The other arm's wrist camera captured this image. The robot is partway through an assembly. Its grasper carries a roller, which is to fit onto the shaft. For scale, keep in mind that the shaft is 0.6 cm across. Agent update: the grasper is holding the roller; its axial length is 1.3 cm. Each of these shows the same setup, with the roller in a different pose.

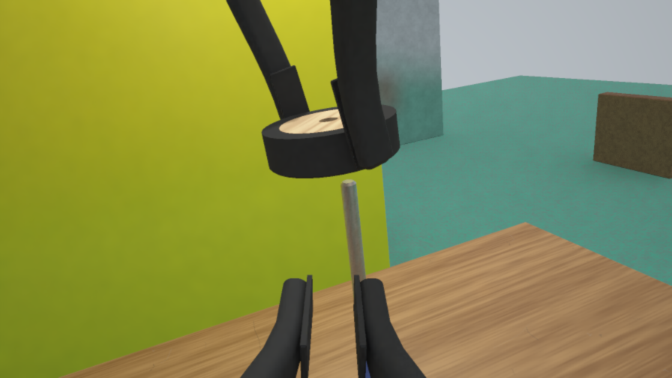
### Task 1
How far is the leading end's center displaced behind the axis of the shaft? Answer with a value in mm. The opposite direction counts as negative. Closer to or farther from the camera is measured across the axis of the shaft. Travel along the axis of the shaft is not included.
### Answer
-2
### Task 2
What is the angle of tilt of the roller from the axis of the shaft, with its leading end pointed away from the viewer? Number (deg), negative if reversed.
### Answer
0
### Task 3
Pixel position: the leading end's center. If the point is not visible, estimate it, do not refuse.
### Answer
(334, 155)

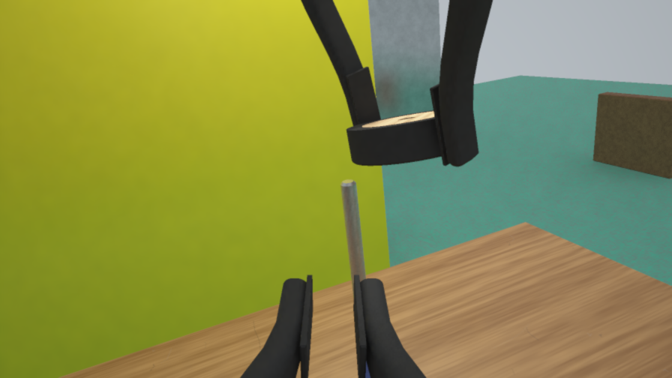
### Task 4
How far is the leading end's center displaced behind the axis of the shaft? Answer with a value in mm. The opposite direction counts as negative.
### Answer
14
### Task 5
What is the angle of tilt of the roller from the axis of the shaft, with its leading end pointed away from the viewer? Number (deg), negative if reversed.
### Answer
-8
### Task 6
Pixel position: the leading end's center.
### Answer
(411, 152)

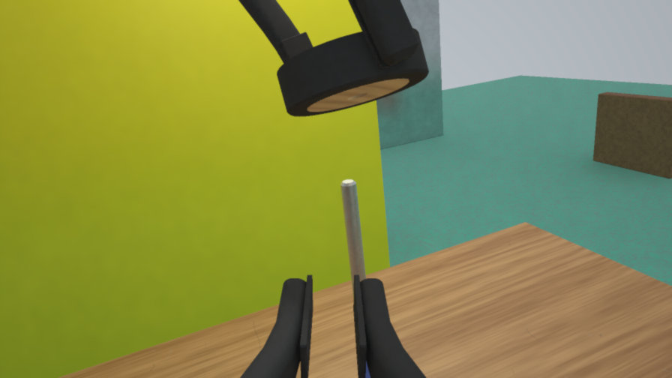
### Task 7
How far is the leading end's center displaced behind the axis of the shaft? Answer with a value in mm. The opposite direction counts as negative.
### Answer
-10
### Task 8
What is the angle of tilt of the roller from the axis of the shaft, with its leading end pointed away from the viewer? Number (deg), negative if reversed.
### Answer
-17
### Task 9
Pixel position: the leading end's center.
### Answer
(357, 96)

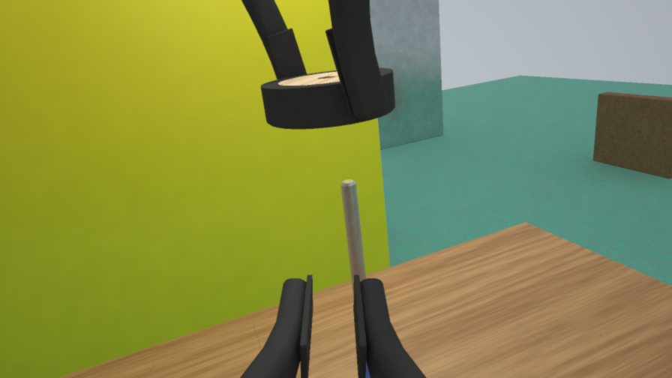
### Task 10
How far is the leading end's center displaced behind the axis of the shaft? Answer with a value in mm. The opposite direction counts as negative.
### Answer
6
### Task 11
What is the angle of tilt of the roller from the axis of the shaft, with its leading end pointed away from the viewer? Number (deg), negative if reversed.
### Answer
0
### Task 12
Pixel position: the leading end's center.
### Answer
(330, 114)

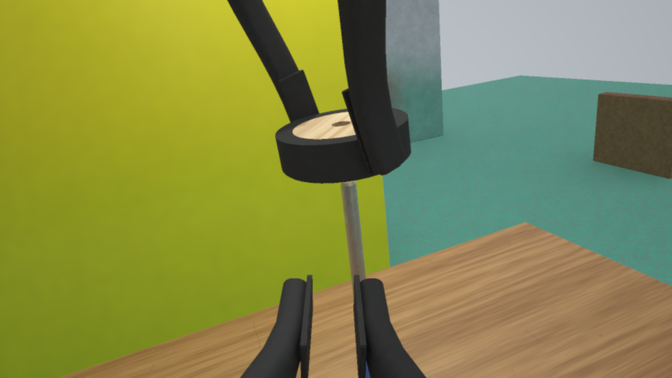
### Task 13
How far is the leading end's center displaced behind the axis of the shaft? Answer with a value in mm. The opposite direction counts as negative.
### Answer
0
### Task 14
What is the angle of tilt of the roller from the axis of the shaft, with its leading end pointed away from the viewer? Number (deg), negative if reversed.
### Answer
2
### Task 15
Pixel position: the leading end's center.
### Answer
(346, 159)

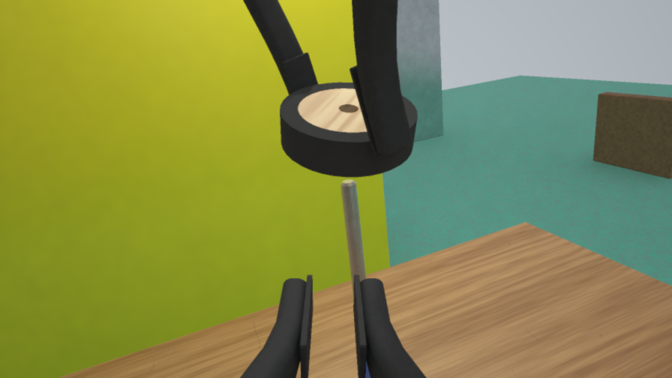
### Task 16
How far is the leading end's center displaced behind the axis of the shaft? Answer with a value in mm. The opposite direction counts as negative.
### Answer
1
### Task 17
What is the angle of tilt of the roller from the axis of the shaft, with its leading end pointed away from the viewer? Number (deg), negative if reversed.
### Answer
16
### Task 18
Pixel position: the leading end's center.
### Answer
(346, 142)

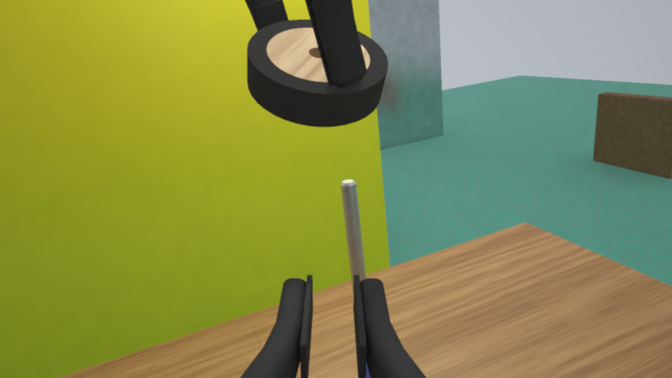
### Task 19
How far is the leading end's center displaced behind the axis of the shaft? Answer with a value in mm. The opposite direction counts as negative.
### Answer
5
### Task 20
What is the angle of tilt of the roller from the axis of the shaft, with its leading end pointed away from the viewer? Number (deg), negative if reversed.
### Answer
27
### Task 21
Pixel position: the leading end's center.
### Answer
(314, 86)

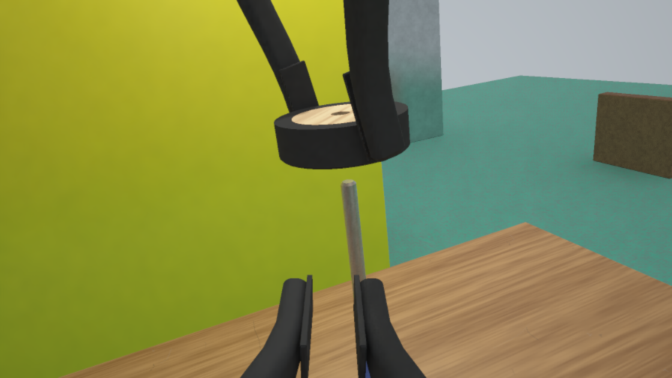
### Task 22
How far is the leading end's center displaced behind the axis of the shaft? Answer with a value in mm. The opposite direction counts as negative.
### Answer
0
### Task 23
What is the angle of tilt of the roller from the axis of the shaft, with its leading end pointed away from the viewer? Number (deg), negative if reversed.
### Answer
0
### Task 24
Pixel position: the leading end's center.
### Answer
(344, 149)
